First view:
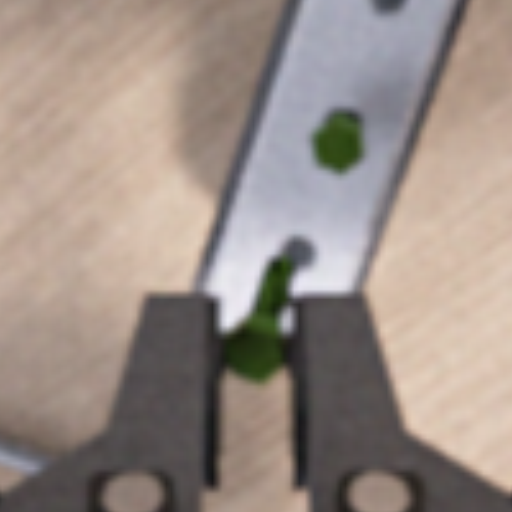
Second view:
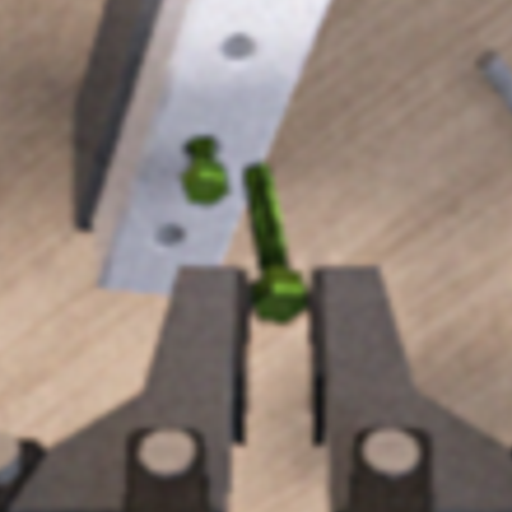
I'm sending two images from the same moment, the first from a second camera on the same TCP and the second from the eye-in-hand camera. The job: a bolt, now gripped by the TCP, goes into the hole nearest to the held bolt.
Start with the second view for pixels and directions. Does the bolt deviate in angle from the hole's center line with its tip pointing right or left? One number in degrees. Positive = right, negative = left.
0.0
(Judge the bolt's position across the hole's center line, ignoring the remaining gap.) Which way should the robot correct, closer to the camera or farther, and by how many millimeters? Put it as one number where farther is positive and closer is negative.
-6 mm
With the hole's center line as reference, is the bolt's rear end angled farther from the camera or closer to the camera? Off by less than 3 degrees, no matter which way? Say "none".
none
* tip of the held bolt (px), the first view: [280, 268]
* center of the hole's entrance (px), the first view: [298, 254]
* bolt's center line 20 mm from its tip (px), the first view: [254, 352]
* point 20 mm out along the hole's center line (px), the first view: [278, 325]
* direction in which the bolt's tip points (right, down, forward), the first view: [0.15, -0.17, 0.97]
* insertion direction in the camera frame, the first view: [0.15, -0.17, 0.97]
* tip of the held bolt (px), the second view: [256, 172]
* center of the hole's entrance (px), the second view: [237, 50]
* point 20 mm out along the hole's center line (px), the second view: [257, 155]
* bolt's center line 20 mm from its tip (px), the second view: [280, 302]
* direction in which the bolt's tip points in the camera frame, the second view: [-0.15, -0.56, 0.82]
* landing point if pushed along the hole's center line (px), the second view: [239, 82]
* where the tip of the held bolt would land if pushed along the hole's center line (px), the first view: [297, 212]
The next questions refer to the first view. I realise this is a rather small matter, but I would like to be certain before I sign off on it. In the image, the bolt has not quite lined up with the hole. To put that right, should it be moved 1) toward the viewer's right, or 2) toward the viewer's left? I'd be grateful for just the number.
1
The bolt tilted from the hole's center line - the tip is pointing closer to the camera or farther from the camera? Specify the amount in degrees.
0.0 degrees
